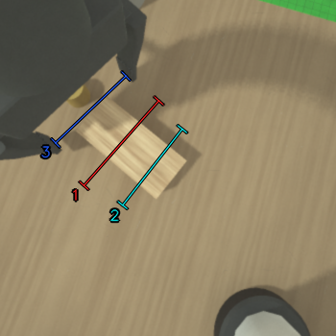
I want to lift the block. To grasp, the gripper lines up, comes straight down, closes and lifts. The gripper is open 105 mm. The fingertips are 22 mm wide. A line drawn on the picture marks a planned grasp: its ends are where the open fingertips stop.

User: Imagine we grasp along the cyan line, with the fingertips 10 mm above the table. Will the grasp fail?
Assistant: No
